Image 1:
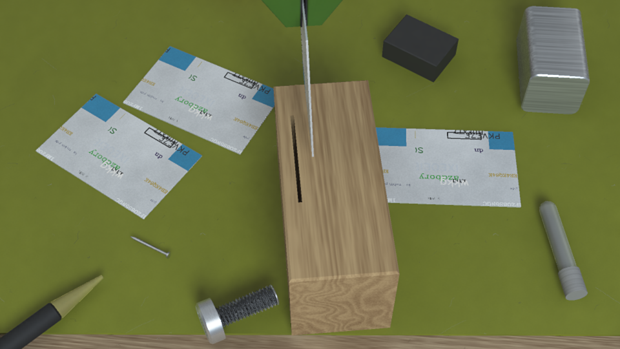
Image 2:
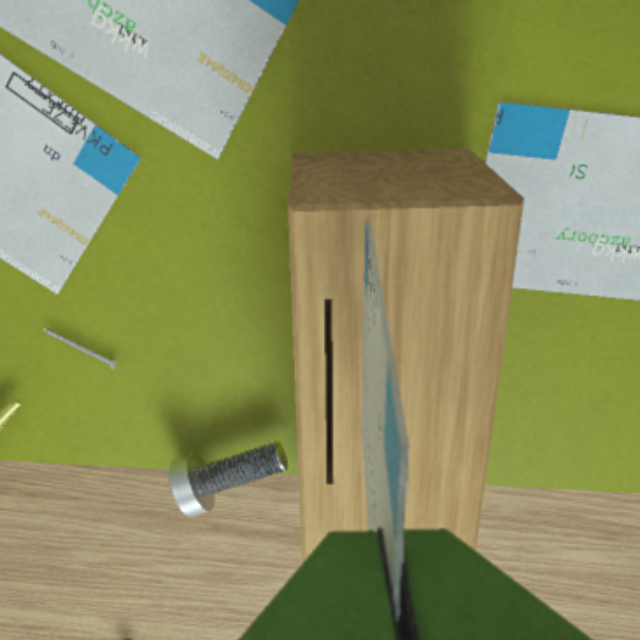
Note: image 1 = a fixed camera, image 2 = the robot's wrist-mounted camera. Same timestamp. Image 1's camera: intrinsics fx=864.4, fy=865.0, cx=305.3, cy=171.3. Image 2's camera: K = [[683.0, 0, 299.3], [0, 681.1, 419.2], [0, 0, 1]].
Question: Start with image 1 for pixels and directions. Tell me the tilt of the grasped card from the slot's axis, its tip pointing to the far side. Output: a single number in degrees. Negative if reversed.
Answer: 1
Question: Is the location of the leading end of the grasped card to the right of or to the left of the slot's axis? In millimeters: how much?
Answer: right, 6.9 mm
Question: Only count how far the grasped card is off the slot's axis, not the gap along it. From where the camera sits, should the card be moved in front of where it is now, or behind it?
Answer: in front
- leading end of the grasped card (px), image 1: (308, 114)
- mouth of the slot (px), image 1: (296, 157)
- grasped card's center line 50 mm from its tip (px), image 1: (304, 50)
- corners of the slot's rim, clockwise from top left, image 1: (290, 116), (294, 115), (302, 201), (298, 201)
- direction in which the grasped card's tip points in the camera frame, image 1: [0.04, 0.56, 0.83]
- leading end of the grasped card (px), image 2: (364, 333)
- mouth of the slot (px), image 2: (329, 399)
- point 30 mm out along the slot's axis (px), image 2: (333, 466)
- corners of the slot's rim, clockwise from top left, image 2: (324, 300), (332, 300), (333, 483), (326, 483)
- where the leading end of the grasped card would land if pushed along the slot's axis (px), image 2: (362, 321)
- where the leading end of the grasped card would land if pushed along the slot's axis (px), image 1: (308, 123)
